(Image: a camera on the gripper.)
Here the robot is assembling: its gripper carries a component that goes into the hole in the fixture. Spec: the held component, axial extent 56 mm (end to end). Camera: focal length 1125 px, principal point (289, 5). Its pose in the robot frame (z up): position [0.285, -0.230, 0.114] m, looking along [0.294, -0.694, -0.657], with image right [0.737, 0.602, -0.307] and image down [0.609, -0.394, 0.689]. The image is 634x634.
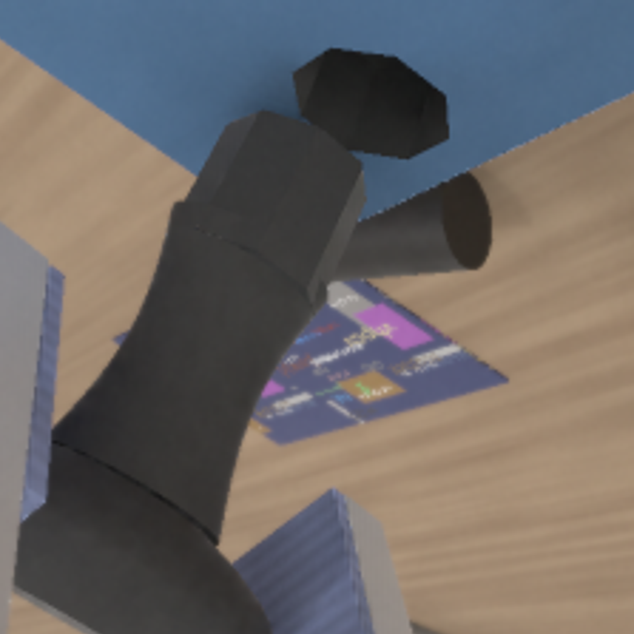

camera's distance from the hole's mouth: 13.4 cm
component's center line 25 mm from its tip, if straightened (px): (230, 335)
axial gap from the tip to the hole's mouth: 3.4 mm
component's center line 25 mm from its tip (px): (208, 337)
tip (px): (299, 156)
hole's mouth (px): (370, 105)

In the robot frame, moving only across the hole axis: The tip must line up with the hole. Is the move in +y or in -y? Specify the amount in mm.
+y, 11.8 mm

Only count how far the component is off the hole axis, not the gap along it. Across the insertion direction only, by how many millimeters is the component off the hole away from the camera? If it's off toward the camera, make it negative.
+10.2 mm

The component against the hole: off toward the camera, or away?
away
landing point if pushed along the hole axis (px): (307, 135)

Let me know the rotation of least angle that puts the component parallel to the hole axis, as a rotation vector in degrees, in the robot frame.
[-9, 1, 0]

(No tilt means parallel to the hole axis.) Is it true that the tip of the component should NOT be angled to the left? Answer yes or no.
no

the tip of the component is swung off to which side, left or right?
right

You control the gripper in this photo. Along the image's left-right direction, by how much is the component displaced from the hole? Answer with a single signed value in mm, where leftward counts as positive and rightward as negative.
+5.9 mm

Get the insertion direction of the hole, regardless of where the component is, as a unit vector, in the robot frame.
[0.00, 0.00, -1.00]

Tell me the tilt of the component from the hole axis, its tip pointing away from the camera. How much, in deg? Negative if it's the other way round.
-7

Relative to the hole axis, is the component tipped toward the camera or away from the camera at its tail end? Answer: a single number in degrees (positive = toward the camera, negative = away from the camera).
-7
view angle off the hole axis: 52°
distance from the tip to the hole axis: 11.8 mm
